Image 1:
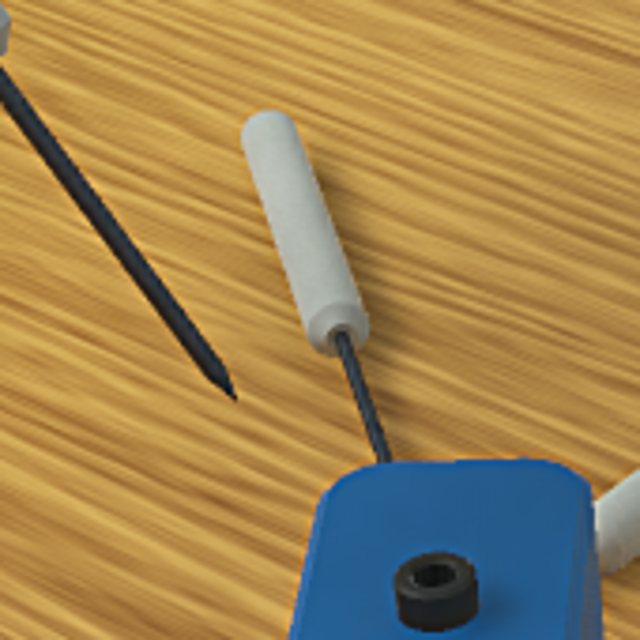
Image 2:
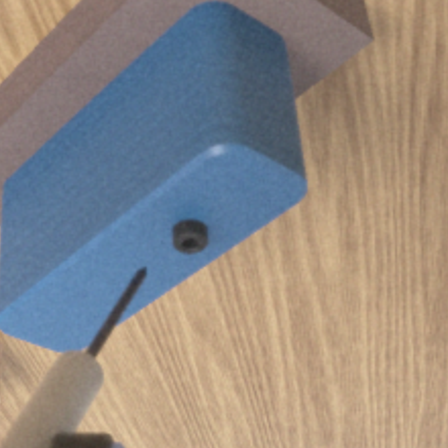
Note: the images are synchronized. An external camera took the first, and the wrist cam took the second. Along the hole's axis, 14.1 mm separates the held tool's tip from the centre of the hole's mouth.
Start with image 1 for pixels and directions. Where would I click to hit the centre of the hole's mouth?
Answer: [434, 572]
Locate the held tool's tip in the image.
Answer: [236, 399]
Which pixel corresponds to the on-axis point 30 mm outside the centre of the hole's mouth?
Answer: [400, 257]
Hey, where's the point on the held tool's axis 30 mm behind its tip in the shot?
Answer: [15, 104]
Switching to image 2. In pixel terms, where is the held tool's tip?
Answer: [145, 266]
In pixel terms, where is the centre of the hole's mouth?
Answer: [190, 245]
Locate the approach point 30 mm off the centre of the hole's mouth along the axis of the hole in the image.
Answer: [198, 384]
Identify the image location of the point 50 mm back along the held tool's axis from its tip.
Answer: [44, 427]
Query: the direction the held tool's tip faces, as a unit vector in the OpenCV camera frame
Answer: [0.31, -0.50, 0.81]
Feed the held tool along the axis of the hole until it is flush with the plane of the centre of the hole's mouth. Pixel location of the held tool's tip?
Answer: [144, 202]
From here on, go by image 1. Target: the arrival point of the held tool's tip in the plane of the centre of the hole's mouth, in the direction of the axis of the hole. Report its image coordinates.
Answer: [256, 542]
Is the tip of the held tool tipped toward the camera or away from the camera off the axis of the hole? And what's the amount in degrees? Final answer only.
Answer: Toward, 19°
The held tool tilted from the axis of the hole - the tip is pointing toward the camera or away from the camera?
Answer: Toward
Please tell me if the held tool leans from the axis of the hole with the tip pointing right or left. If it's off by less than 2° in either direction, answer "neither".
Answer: Right
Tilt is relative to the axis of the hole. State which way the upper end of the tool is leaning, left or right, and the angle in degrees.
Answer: Left, 29 degrees
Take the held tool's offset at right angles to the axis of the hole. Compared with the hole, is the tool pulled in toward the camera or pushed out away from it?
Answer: Pushed out
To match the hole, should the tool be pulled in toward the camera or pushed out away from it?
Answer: Pulled in
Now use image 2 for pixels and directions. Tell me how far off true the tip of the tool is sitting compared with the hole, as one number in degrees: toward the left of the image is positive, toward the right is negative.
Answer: -16°
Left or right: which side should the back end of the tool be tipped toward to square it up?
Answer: Right
